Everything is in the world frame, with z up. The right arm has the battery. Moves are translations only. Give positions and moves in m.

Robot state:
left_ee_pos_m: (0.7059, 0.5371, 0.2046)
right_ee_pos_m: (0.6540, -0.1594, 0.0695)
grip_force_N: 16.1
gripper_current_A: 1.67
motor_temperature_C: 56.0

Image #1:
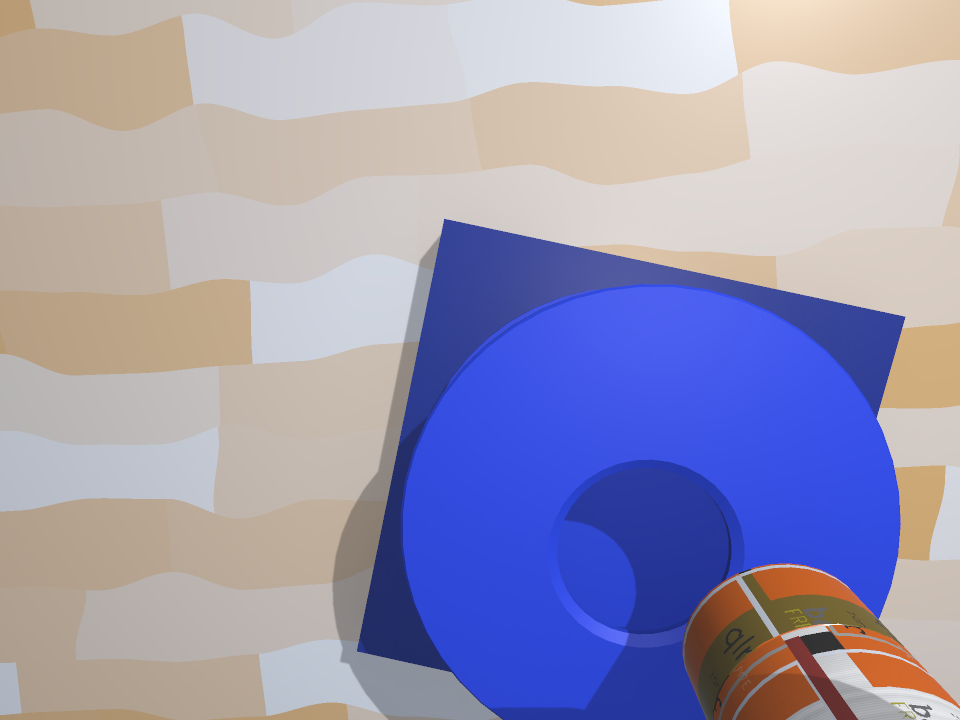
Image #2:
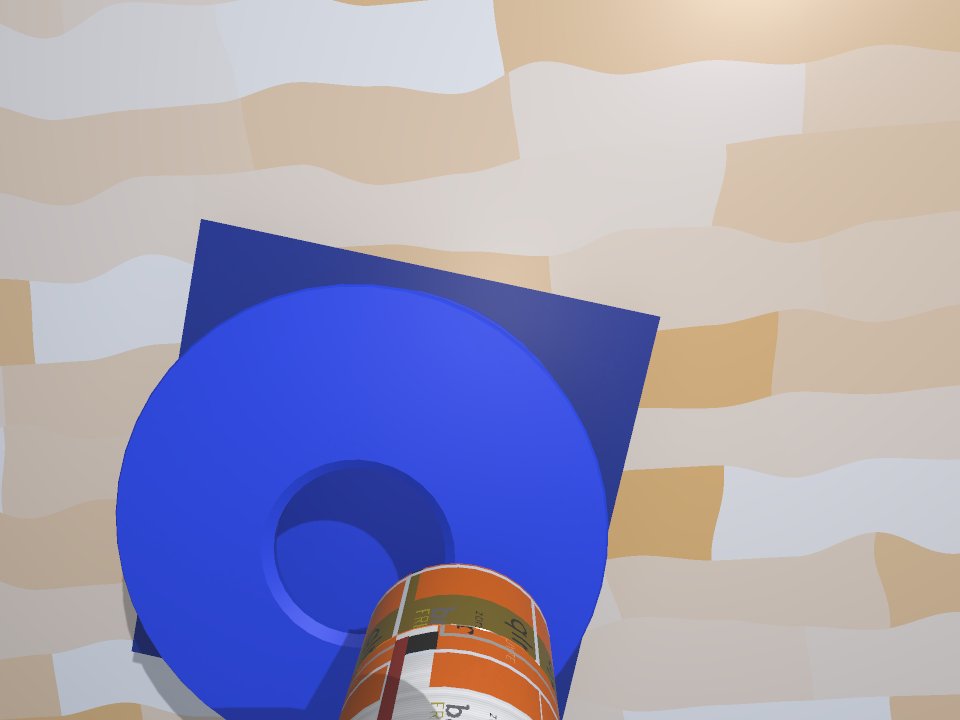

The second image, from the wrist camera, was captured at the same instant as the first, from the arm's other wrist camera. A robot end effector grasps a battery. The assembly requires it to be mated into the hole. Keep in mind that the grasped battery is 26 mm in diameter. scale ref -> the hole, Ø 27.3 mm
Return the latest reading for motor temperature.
56.0 C

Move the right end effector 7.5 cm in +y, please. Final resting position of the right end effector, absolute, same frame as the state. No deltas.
(0.6540, -0.0844, 0.0695)

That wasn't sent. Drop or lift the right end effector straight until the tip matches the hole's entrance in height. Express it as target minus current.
(0.0000, 0.0000, -0.0083)
